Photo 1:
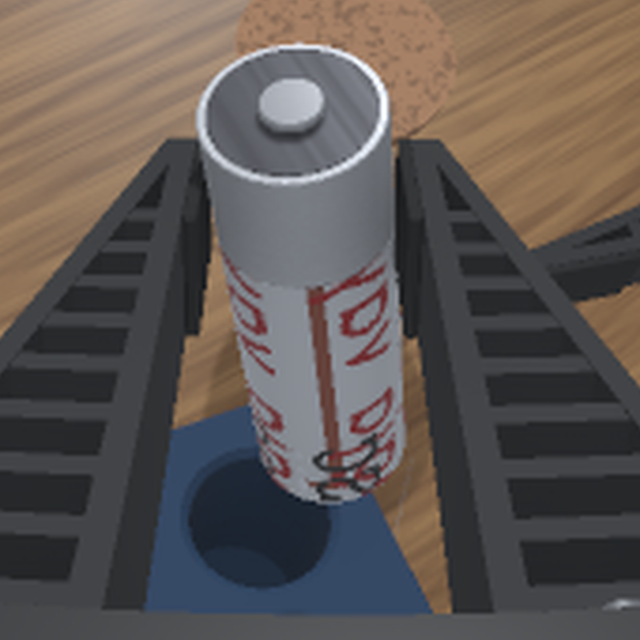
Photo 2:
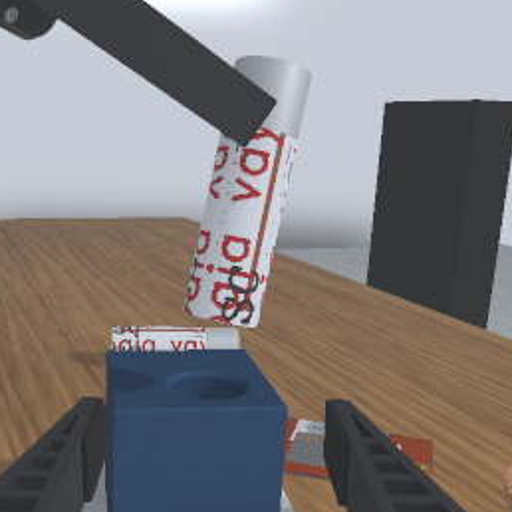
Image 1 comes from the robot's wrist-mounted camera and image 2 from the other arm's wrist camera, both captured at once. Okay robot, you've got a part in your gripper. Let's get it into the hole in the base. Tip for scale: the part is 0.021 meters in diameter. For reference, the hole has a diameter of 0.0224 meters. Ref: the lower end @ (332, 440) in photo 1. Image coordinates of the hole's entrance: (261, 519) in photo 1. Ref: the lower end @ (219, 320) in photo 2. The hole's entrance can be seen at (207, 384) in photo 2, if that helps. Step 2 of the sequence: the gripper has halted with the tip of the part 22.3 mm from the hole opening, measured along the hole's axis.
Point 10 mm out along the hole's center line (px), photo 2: (209, 352)
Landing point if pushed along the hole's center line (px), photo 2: (215, 395)
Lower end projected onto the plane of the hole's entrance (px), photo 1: (310, 495)
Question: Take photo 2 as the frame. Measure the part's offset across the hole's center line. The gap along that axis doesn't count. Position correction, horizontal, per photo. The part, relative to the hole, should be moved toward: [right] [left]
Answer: Left
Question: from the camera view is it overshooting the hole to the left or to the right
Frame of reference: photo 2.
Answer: to the right
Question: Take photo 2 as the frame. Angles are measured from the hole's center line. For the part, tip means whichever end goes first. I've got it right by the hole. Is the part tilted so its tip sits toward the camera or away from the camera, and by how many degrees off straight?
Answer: Tip toward the camera, 10°
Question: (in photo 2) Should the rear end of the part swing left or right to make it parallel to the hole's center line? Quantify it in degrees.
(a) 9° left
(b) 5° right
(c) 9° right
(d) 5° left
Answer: a
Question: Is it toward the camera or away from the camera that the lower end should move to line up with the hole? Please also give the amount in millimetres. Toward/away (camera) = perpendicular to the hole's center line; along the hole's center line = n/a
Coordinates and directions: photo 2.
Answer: Away, 8.5 mm
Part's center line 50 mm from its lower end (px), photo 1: (306, 226)
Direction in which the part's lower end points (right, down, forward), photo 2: [-0.20, 0.98, 0.07]
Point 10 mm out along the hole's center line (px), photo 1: (268, 496)
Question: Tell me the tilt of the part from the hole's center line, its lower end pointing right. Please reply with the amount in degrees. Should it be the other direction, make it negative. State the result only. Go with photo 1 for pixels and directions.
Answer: 14
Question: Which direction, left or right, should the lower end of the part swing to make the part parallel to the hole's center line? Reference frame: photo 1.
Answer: Left
